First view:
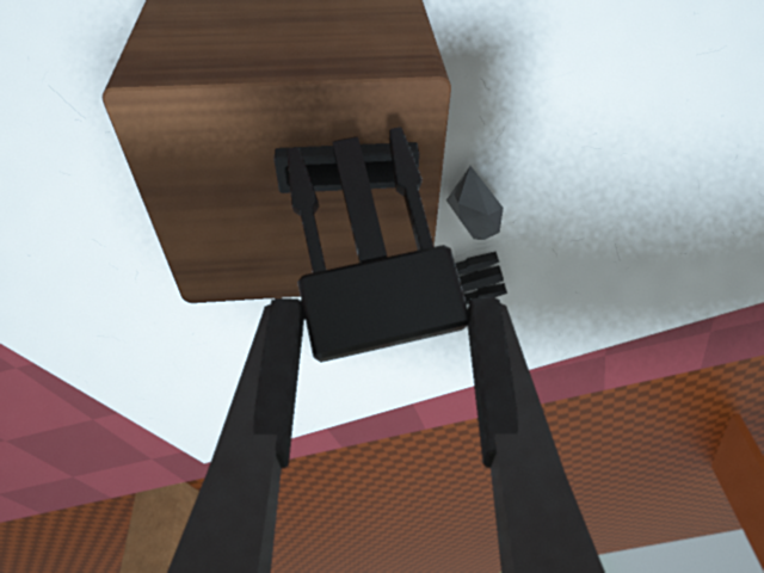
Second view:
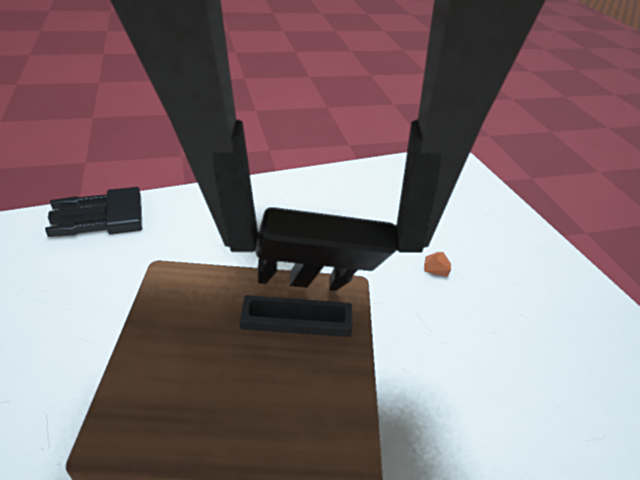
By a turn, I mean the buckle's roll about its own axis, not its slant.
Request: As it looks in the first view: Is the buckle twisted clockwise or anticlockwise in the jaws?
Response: clockwise
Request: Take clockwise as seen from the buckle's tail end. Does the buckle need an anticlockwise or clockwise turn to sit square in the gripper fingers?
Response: anticlockwise
